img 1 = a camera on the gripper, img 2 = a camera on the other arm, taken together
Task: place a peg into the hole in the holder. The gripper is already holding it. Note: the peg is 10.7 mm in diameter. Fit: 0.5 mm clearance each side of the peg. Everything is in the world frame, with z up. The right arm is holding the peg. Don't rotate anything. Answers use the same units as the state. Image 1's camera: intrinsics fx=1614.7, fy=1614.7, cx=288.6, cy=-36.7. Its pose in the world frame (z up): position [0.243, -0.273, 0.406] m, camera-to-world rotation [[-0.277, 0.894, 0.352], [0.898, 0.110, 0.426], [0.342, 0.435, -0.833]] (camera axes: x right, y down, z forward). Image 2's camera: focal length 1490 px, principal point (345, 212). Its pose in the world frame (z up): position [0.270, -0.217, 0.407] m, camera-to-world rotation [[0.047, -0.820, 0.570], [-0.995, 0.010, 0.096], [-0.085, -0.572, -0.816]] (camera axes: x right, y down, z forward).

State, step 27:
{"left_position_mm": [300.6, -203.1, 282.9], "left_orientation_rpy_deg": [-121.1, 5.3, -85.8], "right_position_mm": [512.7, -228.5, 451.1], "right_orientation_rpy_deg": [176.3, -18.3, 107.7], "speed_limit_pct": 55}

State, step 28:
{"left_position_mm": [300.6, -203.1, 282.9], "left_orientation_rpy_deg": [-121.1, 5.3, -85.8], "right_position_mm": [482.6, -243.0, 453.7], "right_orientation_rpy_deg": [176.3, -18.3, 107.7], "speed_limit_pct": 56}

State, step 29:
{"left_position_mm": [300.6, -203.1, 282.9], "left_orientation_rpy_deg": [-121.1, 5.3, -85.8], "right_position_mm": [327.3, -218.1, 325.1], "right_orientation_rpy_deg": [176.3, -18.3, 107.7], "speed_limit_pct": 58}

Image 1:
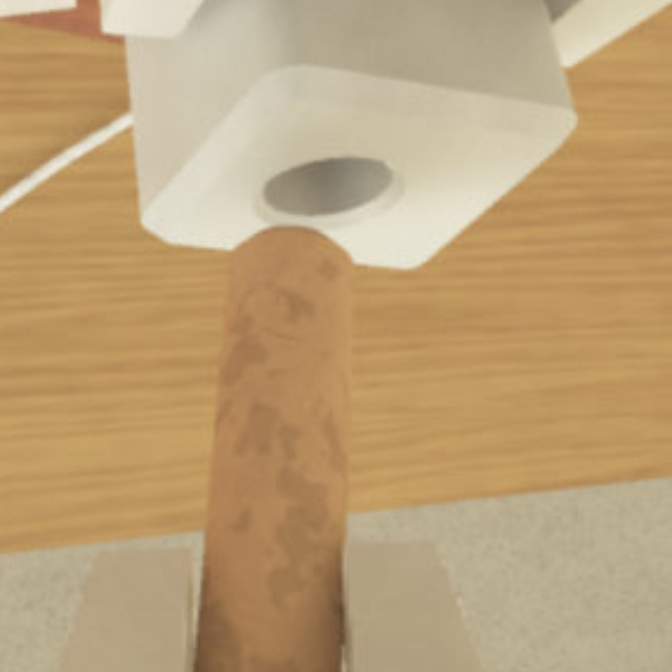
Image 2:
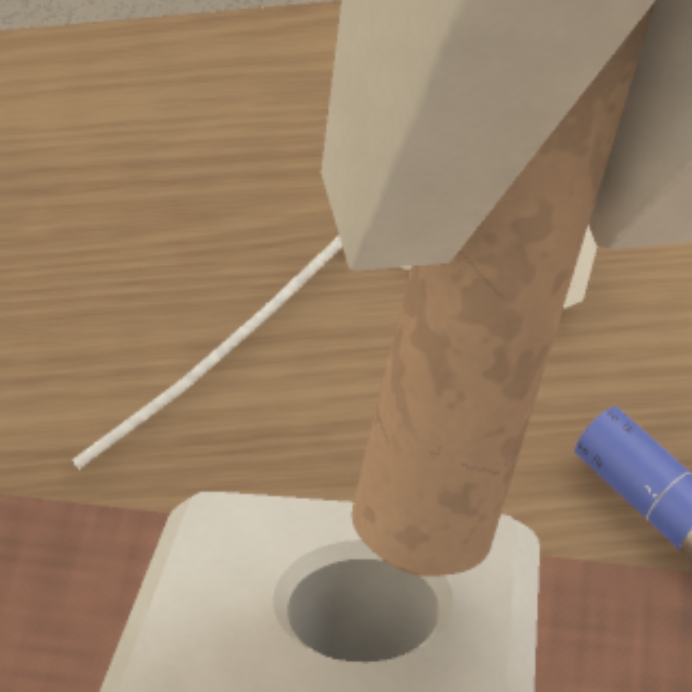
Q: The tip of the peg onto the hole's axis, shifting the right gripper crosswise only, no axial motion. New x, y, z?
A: [326.8, -214.0, 325.5]
